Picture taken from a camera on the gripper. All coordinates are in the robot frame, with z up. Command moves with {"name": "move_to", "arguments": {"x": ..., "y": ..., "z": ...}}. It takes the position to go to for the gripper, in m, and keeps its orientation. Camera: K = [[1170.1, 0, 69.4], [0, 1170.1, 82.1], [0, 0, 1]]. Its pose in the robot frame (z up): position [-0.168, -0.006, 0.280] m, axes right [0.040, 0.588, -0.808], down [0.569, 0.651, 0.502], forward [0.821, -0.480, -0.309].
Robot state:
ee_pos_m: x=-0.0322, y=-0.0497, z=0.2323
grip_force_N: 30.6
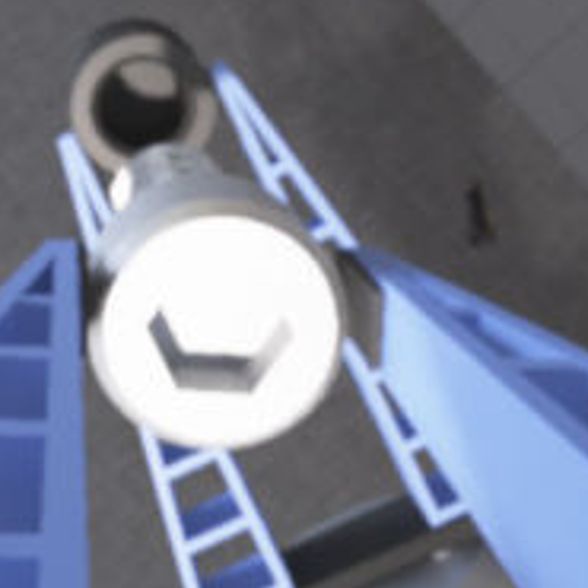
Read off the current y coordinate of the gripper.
-0.0497
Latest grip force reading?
30.6 N
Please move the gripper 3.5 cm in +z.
{"name": "move_to", "arguments": {"x": -0.0322, "y": -0.0497, "z": 0.2673}}
